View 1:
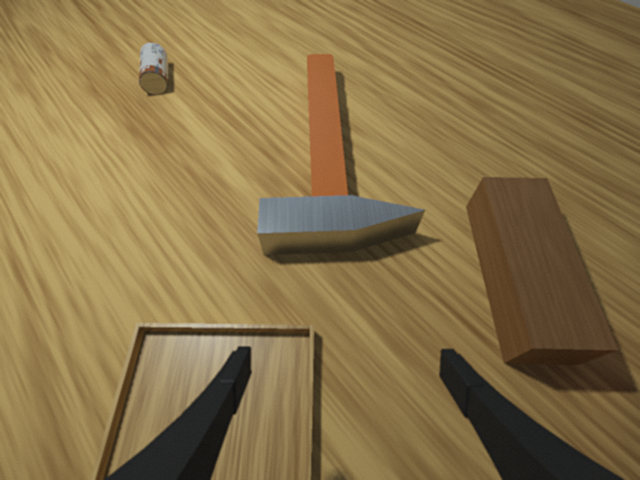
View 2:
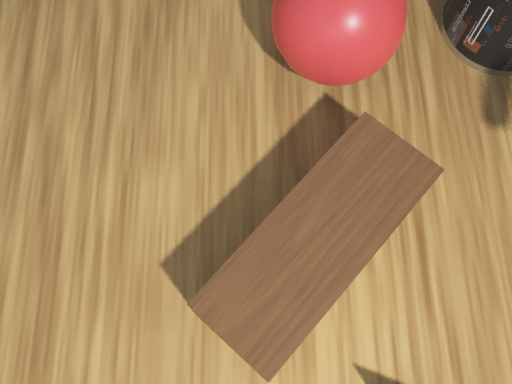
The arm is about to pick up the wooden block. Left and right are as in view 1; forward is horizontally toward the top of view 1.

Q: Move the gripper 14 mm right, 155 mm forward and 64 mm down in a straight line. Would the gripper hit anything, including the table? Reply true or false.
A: true
